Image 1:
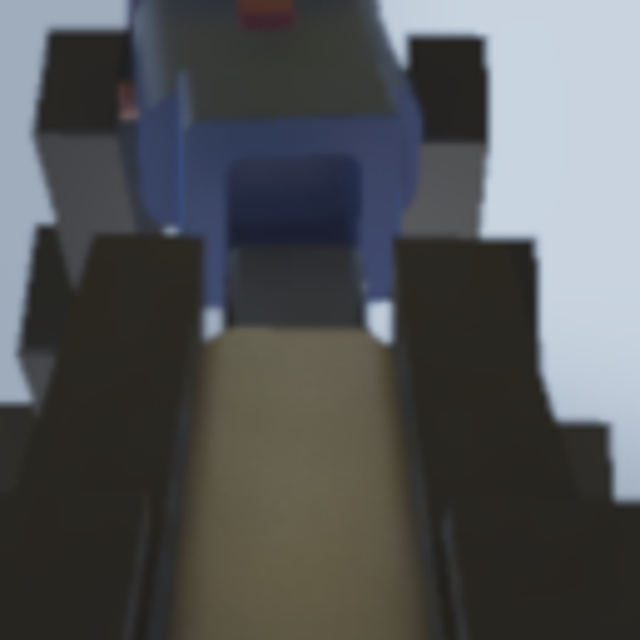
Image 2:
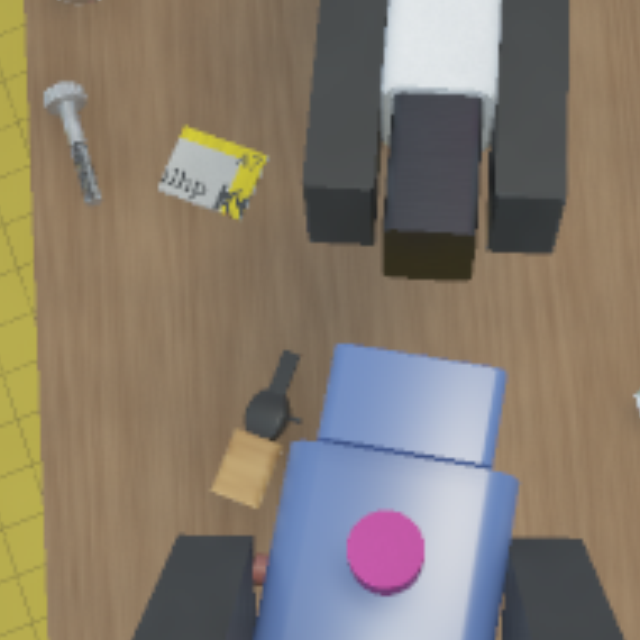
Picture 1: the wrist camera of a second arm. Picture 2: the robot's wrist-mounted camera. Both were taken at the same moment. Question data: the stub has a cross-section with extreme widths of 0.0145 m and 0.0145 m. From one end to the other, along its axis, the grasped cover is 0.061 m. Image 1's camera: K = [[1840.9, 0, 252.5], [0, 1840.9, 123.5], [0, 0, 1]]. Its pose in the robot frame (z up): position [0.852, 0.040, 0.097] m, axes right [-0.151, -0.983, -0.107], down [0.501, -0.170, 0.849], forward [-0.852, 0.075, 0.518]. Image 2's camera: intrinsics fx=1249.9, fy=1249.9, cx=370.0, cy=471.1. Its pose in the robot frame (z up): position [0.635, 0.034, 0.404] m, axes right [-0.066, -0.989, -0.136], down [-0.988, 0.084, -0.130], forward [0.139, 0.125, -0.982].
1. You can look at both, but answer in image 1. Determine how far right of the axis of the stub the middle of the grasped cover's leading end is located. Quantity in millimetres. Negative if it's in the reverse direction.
0.1
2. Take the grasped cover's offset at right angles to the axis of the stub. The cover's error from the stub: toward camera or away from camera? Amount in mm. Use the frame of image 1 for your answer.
Toward camera, 3.4 mm.
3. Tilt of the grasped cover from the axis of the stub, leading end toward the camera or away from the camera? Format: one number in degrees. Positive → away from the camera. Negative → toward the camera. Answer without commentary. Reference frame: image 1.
9
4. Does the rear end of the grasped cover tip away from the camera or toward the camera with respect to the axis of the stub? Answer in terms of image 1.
toward
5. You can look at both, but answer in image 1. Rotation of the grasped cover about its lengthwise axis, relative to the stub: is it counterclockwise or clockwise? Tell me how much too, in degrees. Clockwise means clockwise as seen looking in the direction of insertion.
0 degrees
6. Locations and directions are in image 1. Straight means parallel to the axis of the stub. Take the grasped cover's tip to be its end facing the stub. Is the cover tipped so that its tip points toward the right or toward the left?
Its tip points toward the right.
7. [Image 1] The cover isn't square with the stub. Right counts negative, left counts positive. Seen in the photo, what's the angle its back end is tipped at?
6°
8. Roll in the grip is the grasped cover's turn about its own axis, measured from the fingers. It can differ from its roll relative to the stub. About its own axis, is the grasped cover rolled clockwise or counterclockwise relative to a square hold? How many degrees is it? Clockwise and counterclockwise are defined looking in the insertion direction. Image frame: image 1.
counterclockwise, 1 degree
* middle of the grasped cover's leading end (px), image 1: (294, 215)
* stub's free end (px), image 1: (294, 309)
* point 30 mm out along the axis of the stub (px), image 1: (292, 212)
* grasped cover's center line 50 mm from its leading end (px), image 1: (256, 42)
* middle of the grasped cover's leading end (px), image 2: (420, 379)
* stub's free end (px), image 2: (427, 256)
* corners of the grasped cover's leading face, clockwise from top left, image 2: (334, 340), (508, 368), (496, 414), (342, 389)
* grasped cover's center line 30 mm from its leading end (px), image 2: (386, 571)
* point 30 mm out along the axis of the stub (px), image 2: (416, 433)
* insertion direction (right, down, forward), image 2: [0.07, -0.93, 0.35]
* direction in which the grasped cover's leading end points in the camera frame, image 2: [0.17, -0.96, 0.20]
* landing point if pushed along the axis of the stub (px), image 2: (427, 267)
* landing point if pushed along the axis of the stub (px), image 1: (295, 280)
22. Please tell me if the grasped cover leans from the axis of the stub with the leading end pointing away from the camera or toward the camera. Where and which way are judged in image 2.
toward
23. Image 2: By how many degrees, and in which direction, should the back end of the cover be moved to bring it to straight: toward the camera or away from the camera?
9°, toward the camera
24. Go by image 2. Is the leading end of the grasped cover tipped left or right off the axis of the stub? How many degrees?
right, 6 degrees
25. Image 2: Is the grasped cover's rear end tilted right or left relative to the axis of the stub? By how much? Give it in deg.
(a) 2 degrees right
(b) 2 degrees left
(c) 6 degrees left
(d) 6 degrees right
c
